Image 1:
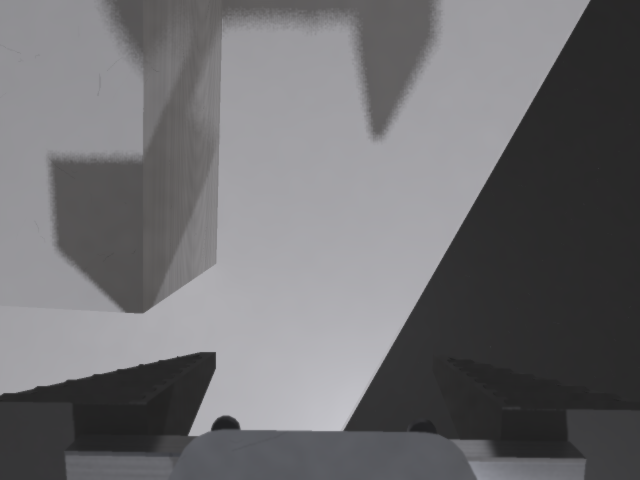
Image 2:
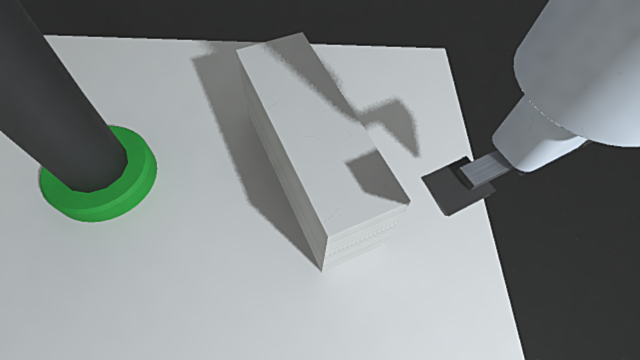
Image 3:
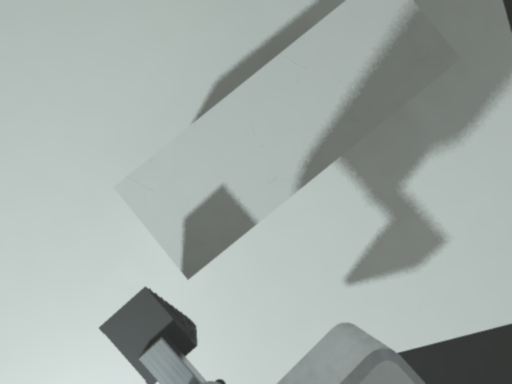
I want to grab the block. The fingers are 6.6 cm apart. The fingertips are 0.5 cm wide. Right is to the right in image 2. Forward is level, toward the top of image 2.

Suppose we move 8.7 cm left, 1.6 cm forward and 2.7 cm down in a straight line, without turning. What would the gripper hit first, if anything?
The block
